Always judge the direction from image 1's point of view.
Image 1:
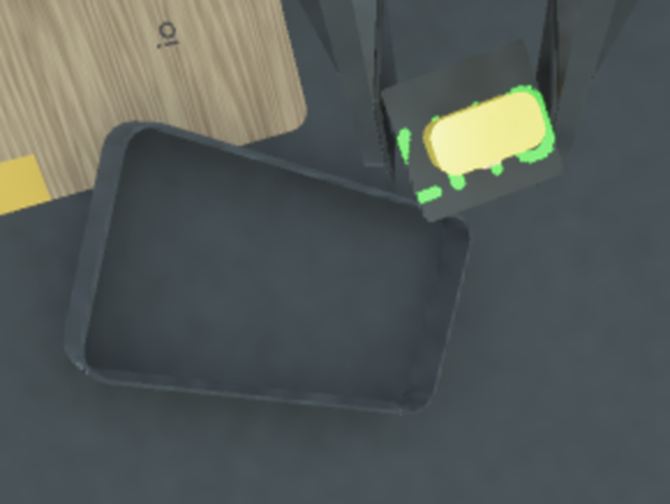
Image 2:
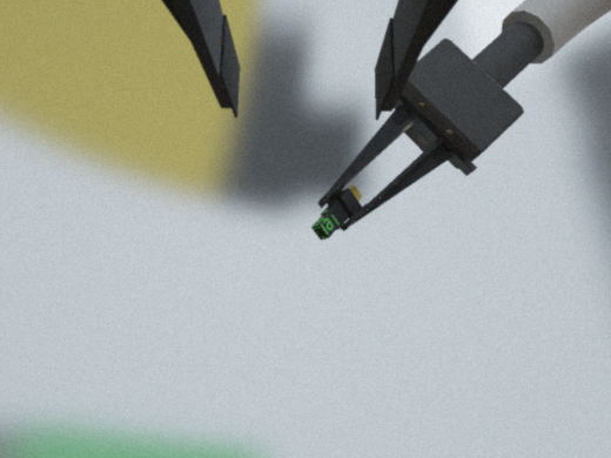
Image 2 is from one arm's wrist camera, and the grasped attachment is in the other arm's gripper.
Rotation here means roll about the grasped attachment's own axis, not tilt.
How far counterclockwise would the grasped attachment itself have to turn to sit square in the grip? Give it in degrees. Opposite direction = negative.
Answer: -20.5
